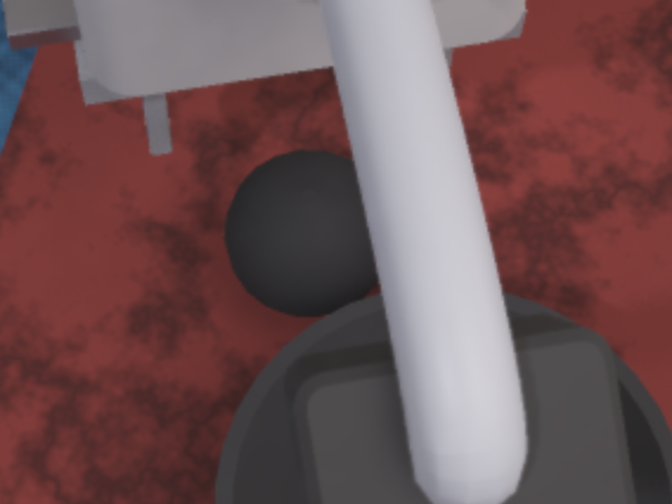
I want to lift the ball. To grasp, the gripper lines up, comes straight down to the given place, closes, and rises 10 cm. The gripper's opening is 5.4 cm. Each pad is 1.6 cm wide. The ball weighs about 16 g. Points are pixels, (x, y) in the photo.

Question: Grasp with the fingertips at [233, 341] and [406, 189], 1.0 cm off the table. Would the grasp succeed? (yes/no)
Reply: yes
